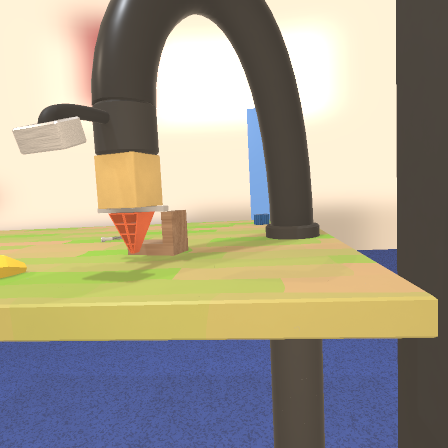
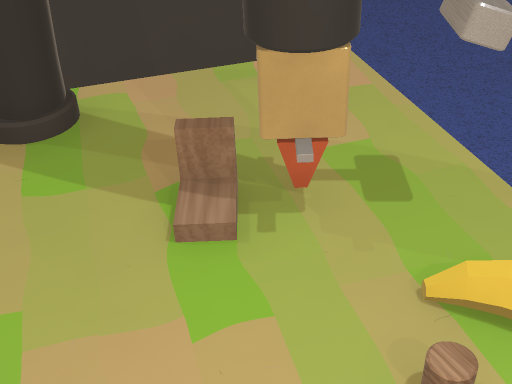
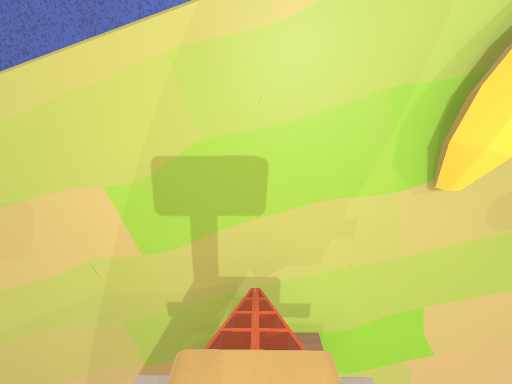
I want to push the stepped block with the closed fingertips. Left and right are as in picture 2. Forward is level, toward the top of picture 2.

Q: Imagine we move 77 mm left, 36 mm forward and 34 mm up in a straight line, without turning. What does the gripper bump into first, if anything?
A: The stepped block
